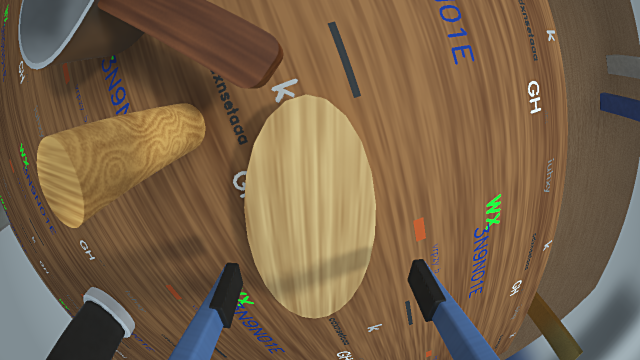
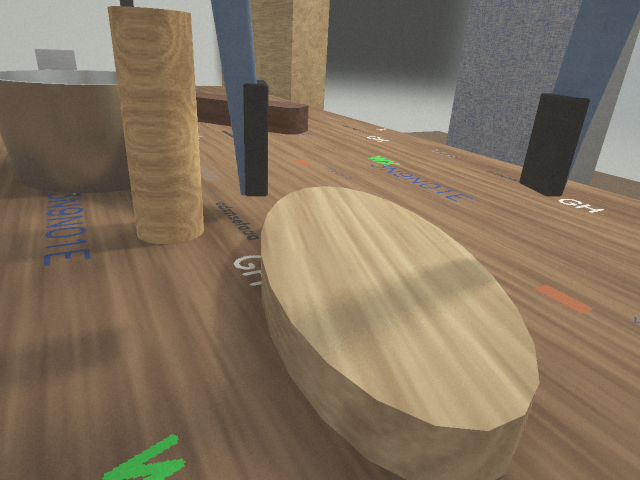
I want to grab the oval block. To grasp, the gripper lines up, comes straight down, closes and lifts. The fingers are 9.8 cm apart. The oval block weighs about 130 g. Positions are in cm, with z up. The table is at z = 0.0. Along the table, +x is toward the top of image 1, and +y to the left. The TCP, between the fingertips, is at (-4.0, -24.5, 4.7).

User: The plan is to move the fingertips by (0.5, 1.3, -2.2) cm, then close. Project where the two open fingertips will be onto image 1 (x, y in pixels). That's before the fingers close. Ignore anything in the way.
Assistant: (229, 244) and (381, 244)

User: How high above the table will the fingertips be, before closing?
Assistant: 2.5 cm

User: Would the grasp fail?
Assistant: Yes.

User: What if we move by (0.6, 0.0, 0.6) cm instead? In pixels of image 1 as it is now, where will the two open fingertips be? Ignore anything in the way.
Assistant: (236, 272) and (414, 269)

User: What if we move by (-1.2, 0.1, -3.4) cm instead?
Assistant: (253, 254) and (390, 252)
